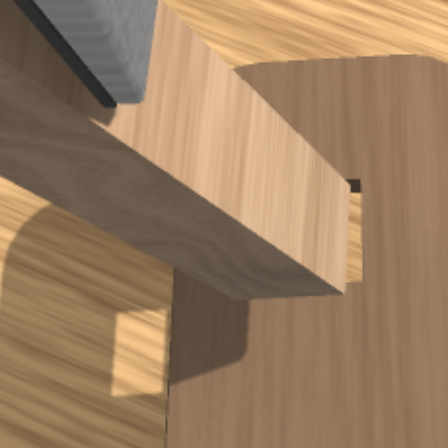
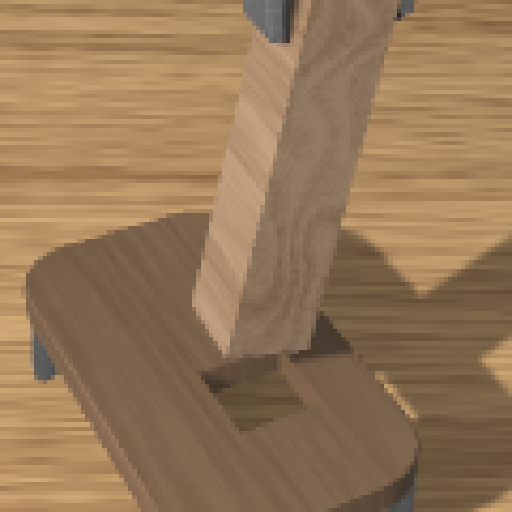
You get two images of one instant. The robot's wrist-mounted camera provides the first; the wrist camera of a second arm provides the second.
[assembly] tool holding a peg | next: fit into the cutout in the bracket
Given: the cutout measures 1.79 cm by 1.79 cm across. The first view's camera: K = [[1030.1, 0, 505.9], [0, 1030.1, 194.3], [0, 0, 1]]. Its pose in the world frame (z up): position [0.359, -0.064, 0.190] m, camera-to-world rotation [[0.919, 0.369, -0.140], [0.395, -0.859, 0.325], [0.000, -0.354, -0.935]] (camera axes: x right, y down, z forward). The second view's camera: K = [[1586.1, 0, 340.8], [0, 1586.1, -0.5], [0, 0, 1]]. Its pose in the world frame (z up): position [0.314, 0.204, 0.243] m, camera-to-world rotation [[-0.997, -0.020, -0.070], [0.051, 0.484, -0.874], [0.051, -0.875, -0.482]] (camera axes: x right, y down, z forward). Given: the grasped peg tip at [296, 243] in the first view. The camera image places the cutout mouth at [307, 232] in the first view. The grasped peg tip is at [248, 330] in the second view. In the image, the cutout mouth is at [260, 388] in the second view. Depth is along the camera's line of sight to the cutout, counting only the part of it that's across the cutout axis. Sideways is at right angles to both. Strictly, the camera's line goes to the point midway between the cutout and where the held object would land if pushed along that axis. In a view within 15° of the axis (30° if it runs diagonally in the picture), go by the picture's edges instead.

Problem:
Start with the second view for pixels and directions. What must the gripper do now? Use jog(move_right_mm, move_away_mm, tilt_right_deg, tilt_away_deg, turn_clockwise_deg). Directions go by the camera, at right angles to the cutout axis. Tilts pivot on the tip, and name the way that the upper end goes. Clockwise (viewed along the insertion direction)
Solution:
jog(2.7, -4.6, -10, -6, -4)

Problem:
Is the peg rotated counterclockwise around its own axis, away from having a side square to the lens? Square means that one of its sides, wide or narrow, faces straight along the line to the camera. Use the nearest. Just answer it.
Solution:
Yes
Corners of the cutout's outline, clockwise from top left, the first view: [253, 185], [360, 178], [362, 281], [251, 288]
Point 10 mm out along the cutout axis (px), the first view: [295, 211]
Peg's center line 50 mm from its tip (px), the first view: [117, 114]
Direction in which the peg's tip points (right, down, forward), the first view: [0.20, 0.33, 0.92]
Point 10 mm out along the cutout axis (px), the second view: [262, 348]
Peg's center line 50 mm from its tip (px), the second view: [304, 102]
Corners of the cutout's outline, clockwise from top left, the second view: [198, 373], [280, 346], [324, 402], [240, 433]
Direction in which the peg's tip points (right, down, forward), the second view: [-0.22, 0.90, 0.37]
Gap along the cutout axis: 10.3 mm
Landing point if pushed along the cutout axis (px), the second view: [247, 371]
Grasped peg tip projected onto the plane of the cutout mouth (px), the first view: [308, 263]
